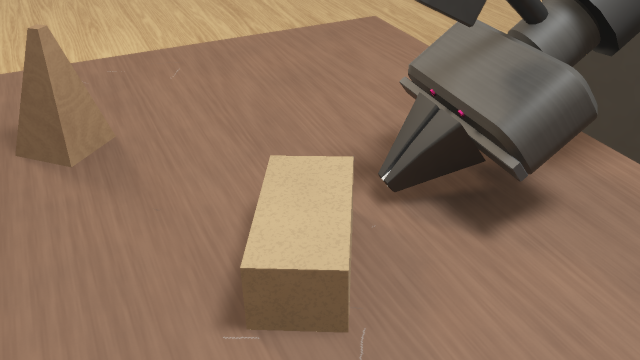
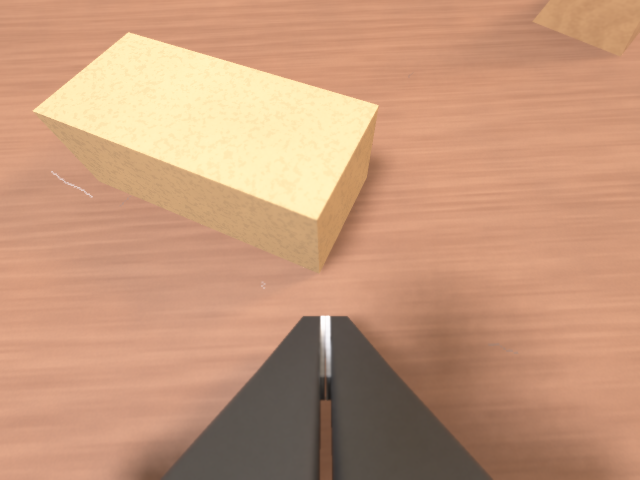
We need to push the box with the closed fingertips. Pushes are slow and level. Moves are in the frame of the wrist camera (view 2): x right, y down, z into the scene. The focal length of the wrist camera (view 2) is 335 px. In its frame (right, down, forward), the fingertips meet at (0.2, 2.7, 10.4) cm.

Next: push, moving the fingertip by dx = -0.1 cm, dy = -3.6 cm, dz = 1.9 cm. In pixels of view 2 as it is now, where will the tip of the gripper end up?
(320, 215)

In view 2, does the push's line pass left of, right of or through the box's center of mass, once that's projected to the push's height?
Right of it

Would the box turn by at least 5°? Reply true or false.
true

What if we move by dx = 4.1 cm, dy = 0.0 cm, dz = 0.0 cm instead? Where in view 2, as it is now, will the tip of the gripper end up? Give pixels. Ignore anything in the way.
(458, 326)

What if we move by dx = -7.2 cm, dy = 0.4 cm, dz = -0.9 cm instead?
(73, 350)

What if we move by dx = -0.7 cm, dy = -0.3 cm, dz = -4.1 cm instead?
(289, 365)
